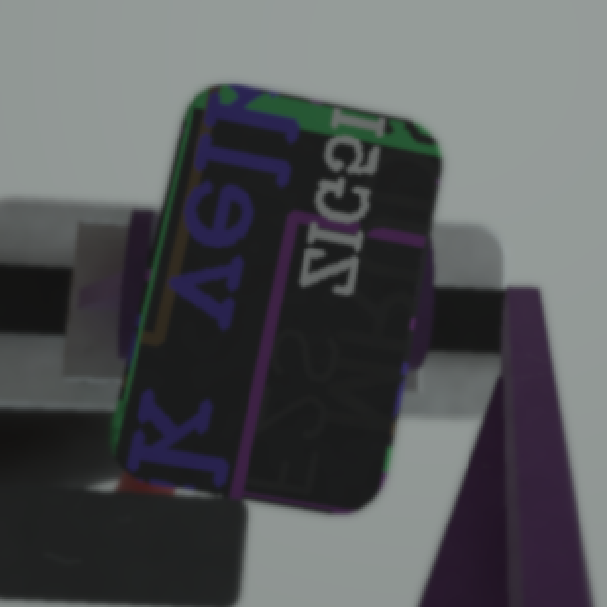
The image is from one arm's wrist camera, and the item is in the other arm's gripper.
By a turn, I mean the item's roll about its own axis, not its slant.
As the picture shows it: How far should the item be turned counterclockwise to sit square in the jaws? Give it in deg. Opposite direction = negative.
8
